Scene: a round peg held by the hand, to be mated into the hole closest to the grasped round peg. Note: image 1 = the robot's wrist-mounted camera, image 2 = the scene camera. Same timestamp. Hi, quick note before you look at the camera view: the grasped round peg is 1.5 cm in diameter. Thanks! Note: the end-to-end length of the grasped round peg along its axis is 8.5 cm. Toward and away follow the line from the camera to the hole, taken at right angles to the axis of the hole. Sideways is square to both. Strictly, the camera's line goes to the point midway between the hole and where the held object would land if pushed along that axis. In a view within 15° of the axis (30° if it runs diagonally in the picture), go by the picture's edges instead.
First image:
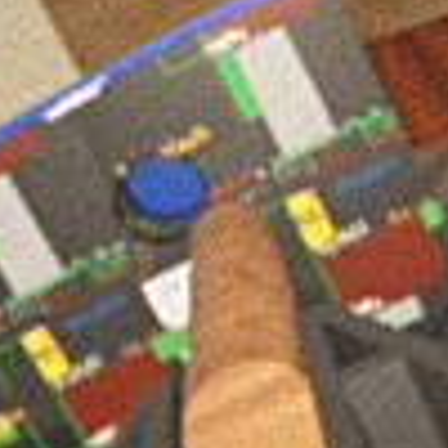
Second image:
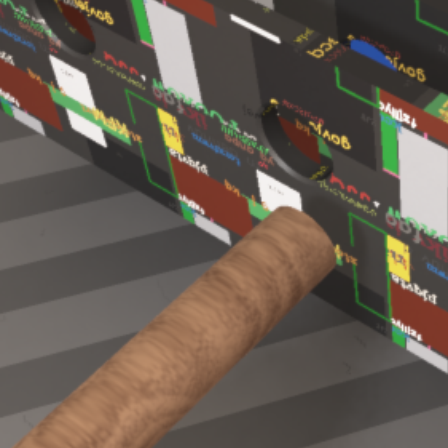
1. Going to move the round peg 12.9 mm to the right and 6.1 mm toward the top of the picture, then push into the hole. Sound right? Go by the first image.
No. That move goes the wrong way. Shift the round peg 12.9 mm to the left and 6.1 mm toward the top of the picture. Then slide it straight in.
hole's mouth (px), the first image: (161, 200)
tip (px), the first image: (232, 242)
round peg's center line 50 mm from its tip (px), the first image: (243, 327)
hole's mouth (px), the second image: (294, 145)
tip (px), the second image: (304, 238)
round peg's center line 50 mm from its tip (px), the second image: (100, 431)
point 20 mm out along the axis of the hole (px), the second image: (218, 211)
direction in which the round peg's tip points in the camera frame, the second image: [0.55, -0.61, 0.57]
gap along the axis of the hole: 9.3 mm
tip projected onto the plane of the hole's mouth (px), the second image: (336, 208)
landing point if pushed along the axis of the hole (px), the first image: (231, 231)
